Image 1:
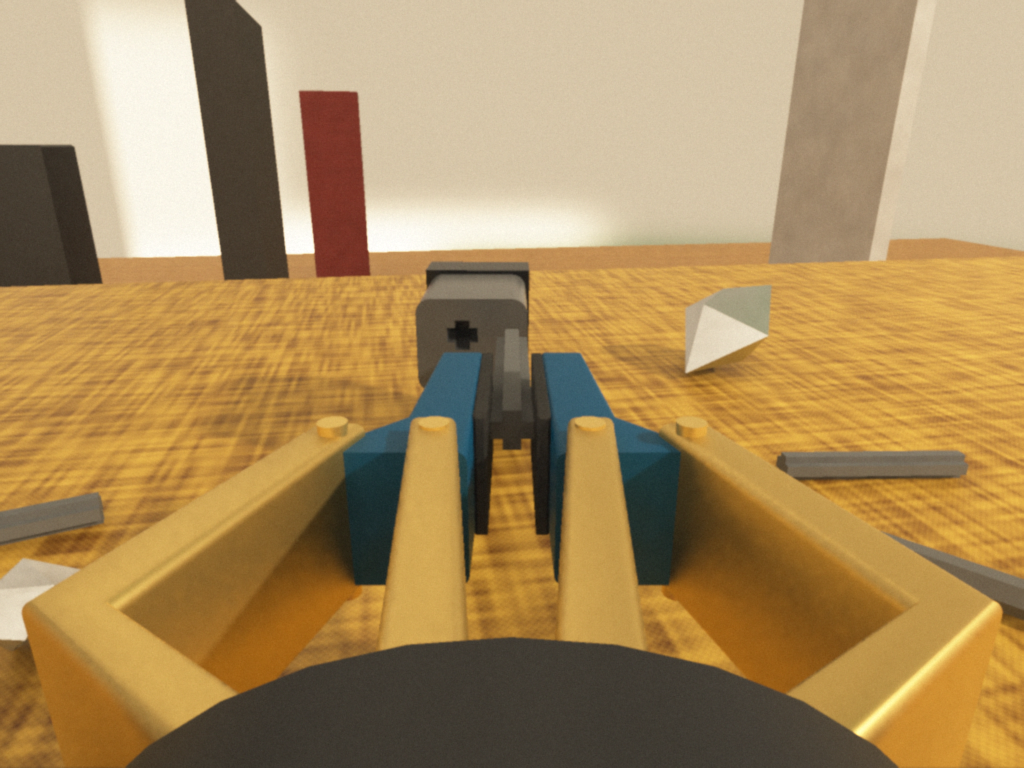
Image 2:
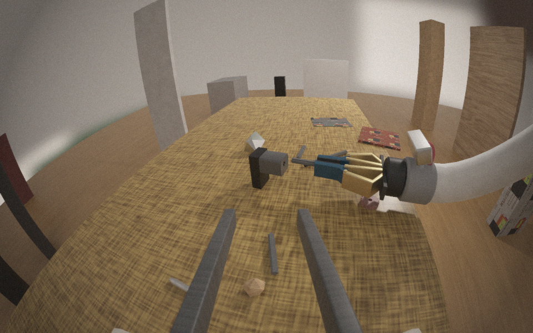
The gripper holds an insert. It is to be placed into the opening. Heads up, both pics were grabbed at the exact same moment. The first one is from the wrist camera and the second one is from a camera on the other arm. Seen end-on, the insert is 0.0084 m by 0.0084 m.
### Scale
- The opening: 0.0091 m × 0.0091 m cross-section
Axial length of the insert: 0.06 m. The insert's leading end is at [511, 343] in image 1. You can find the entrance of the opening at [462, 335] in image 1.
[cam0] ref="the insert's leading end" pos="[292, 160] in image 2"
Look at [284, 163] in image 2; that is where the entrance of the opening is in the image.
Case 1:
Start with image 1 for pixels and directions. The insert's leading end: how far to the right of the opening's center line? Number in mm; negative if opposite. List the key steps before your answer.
Tip at [511, 343], opening at [462, 335]
Gap along the axis ≈ 8.7 mm
Pushed straight in, it lands at [511, 334]
Its miss has a component of 49.2 px right
Scale that way ≈ 3.4 px/mm
Offset = 49.2 / 3.4 = 14.5 mm
=> 14.5
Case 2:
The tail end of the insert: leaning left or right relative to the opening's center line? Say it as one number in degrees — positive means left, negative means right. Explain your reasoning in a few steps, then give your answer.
Tip at [511, 343]
50 mm back along its center line: [511, 411]
If it were straight, that would be at [511, 411]
The difference has a component of 0.0 px left
At about 4.75 px/mm, that's 0.0 / 4.75 = 0.0 mm
Its tail end leans asin(0.0 / 50) = 0° that way
=> 0
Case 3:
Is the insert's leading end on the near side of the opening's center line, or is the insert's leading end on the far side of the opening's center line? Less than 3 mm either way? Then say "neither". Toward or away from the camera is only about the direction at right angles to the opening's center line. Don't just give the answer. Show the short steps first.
Image 1: tip at [511, 343], opening at [462, 335]
Image 2: tip at [292, 160], opening at [284, 163]
Let g be the gap along the axis, d the offset away from image 1's camera, and s the offset to the right in image 1
s ≈ 14.5 mm
In image 1 it looks -1.4 mm out along the axis: 0.28 g + 0.95 d - 0.13 s = -1.4
In image 2 it looks 12.1 mm out along the axis: 0.95 g + 0.13 d + 0.28 s = 12.1
Solving: g = 8.7 mm, d = -2.1 mm
=> neither
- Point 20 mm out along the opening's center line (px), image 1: [456, 355]
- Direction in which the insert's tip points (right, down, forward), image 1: [0.00, -0.34, 0.94]
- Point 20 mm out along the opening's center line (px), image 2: [296, 165]
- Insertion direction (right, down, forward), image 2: [-0.91, -0.16, 0.39]
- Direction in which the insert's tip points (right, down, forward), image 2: [-0.91, -0.16, 0.39]
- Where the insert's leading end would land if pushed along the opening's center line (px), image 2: [287, 159]
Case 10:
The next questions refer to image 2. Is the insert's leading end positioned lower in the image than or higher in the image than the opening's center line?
Higher
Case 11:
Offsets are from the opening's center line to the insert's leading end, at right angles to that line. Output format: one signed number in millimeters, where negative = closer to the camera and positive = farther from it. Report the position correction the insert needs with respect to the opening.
-12.3
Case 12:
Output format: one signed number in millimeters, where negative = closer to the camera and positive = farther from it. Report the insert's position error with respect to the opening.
12.3
